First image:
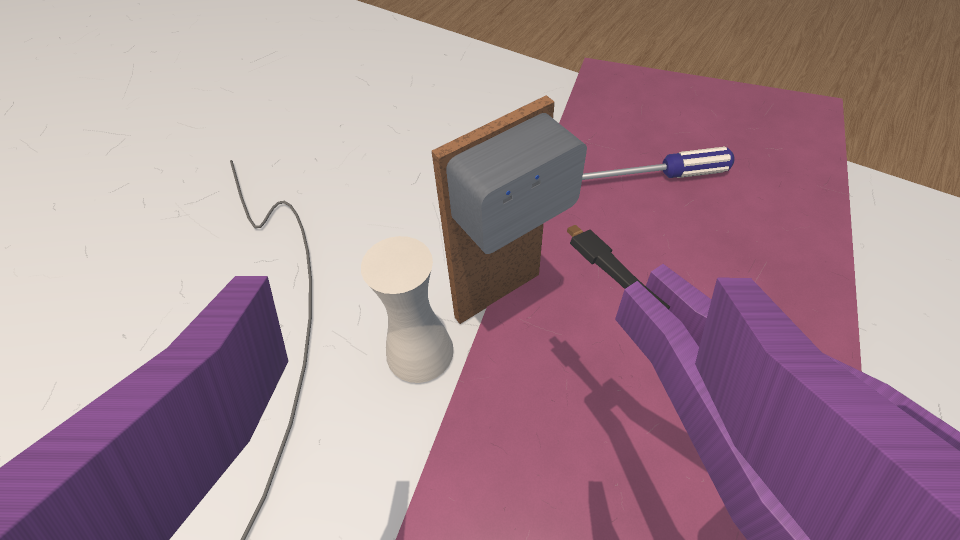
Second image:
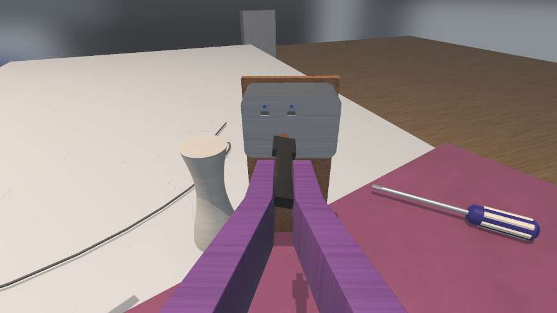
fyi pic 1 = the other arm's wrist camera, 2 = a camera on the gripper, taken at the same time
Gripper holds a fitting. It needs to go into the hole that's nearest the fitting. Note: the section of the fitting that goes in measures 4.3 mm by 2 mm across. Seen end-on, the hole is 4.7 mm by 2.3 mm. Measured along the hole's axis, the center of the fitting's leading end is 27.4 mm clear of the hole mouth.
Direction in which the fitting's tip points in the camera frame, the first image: [-0.57, -0.65, 0.50]
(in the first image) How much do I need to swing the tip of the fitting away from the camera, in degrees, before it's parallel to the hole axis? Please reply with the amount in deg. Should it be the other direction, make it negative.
0
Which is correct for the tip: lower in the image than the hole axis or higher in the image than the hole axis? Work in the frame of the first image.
Lower
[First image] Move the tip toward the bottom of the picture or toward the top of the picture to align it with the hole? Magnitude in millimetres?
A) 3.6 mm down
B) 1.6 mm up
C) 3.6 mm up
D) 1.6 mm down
C
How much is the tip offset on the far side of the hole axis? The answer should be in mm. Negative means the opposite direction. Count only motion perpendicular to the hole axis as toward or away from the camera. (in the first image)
-2.2
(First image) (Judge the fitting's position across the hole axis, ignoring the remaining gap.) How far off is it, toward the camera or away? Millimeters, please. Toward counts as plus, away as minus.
+2.2 mm
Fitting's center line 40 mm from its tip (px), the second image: [283, 185]
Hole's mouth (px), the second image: [291, 113]
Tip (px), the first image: [570, 227]
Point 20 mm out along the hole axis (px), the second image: [292, 128]
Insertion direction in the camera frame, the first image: [-0.57, -0.65, 0.50]
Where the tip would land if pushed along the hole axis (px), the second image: [284, 113]
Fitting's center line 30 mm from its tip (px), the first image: [623, 276]
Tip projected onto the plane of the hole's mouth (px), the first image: [528, 188]
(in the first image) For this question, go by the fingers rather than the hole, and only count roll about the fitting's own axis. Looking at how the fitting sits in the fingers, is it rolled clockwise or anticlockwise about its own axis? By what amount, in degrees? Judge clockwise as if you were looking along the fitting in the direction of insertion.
Can't tell exactly from this view: probably between 26 degrees clockwise and 7 degrees anticlockwise. I'd look again from closer, or from another side.
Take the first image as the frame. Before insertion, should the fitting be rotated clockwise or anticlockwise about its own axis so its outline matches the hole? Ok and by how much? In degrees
Hard to tell from this view: probably between 15 degrees clockwise and 17 degrees anticlockwise. A closer look or another angle would help.
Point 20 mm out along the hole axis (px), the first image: [566, 211]
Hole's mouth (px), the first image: [536, 184]
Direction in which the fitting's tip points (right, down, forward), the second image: [0.02, -0.52, 0.86]
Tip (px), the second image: [284, 135]
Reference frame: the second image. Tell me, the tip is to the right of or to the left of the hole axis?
Left
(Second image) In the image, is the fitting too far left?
Yes
